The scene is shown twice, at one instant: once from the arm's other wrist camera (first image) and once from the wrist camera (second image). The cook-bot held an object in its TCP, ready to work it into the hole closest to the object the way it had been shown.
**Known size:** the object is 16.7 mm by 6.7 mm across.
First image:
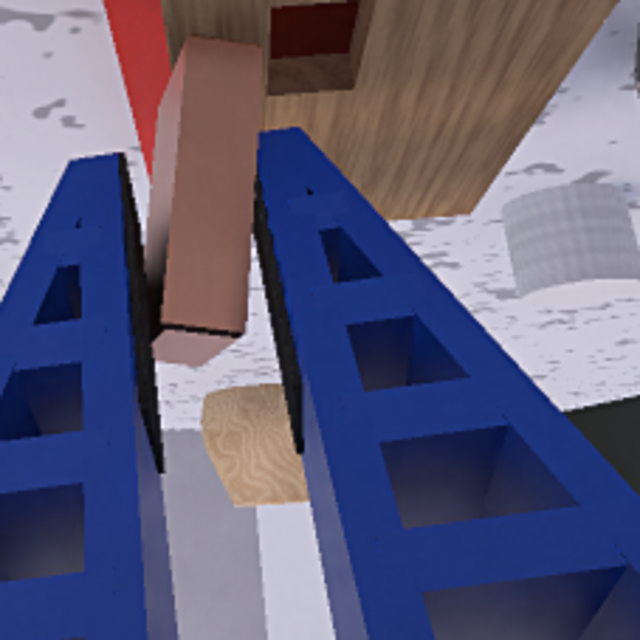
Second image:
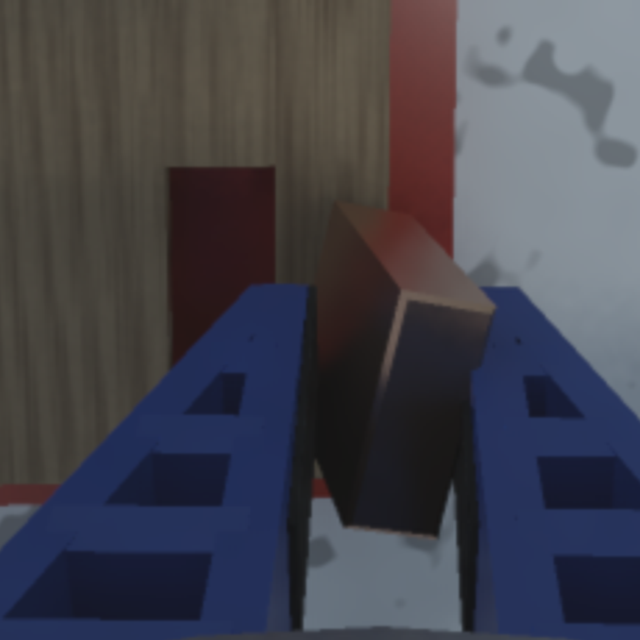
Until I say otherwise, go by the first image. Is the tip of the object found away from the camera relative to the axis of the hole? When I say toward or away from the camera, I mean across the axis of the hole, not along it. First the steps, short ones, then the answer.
The first image: leading end at (207,75), hole at (316,51)
The second image: leading end at (348,300), hole at (221,276)
Let g be the gap along the axis, d the offset away from the first image's camera, and s the offset to the right in the first image
s ≈ -10.6 mm
In the first image it looks 0.8 mm out along the axis: 0.9 g + 0.44 d + 0.03 s = 0.8
In the second image it looks 0.4 mm out along the axis: 0.29 g - 0.93 d + 0.22 s = 0.4
Solving: g = 2.3 mm, d = -2.2 mm
So: no

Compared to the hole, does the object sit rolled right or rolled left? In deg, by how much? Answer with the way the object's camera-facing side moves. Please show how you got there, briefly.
Across its leading end, its midline runs from (176,71) to (237,80)
Matched to the hole, that would run from (176,74) to (237,77)
So it's rolled about 13° right
So: right, 13°

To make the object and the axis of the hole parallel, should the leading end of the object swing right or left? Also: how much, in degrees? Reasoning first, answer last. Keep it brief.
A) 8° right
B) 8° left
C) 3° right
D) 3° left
Leading end at (207,75)
20 mm back along its center line: (190,282)
If it were straight, that would be at (224,282)
The difference has a component of 33.8 px left
At about 11.46 px/mm, that's 33.8 / 11.46 = 2.9 mm
Its back end leans asin(2.9 / 20) = 8° that way, so its leading end points right
So: B

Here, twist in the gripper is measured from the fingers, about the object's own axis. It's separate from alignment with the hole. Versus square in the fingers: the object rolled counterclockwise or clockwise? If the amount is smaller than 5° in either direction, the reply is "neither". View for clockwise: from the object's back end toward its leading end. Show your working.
Across its leading end, its midline runs from (176,71) to (237,80)
Square in the fingers, that would run from (176,74) to (237,77)
So it's rolled about 13° clockwise
So: clockwise

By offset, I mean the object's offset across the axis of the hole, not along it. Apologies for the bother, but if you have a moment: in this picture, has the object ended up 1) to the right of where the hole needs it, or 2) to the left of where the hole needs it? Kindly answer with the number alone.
2

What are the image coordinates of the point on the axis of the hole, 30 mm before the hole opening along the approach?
(359,367)

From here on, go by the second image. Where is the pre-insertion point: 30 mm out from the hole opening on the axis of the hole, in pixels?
(198,413)

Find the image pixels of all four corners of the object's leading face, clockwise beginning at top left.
(336,204), (403,217), (359,394), (293,384)

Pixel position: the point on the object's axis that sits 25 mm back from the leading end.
(418,414)

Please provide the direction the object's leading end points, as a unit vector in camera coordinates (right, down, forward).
[-0.22, -0.14, 0.97]

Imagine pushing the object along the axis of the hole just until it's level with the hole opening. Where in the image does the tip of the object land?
(347,292)

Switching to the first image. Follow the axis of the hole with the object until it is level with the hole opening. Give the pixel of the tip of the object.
(205,54)

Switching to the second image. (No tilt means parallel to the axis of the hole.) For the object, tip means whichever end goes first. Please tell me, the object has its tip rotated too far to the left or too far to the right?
Too far to the left.

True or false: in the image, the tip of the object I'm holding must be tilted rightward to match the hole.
True
